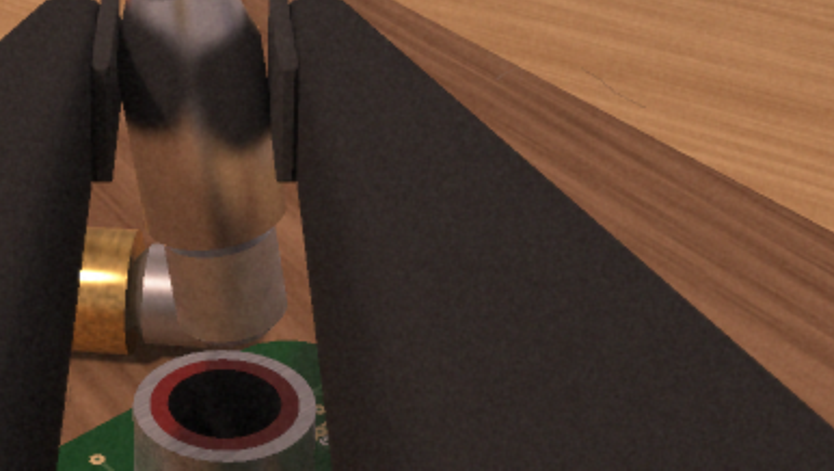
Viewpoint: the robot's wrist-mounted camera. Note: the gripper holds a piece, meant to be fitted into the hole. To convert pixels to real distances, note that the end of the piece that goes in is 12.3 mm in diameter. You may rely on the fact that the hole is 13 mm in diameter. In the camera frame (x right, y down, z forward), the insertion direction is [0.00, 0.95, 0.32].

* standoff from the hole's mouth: 11 mm
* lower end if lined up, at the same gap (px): (225, 317)
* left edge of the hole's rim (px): (167, 401)
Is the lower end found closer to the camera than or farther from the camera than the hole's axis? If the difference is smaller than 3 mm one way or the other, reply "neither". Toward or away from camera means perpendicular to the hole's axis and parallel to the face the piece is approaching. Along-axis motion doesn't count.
neither
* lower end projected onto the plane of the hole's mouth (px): (233, 409)
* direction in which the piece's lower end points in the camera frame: [0.15, 0.94, 0.31]
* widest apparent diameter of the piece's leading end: 77 px
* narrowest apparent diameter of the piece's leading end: 43 px
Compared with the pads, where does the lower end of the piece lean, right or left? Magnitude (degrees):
right, 8.9 degrees
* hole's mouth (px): (224, 402)
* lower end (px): (234, 323)
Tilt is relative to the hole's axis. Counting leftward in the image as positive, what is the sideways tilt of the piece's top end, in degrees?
8.9°
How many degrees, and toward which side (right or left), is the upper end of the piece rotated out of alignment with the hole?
8.9° to the left
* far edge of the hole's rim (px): (225, 369)
